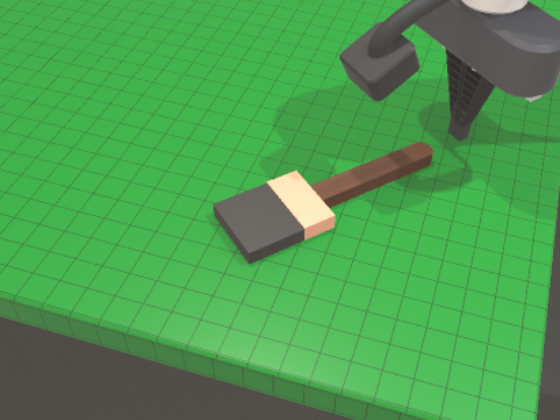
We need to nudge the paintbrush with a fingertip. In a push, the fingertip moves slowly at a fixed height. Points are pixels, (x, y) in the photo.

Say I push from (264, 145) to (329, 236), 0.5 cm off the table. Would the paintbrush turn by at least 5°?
Yes.
